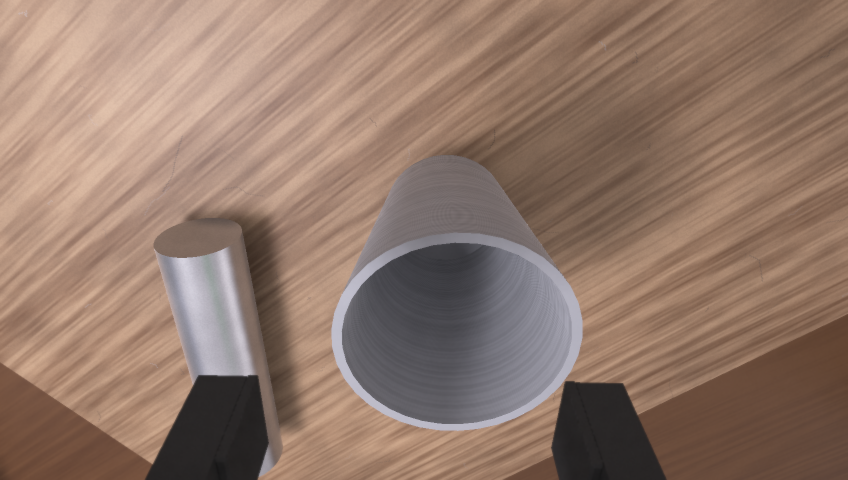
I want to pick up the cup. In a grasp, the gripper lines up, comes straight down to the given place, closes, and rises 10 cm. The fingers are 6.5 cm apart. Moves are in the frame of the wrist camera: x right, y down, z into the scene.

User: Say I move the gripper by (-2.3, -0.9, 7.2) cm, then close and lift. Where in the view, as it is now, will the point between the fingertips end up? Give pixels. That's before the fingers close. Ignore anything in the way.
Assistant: (352, 322)

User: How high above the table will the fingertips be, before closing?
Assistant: 9.4 cm

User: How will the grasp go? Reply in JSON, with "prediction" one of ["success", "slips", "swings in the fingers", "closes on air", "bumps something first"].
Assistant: {"prediction": "success"}

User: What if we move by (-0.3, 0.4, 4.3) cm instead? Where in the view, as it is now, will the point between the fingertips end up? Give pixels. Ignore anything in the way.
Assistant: (405, 381)

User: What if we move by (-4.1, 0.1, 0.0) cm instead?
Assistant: (227, 416)
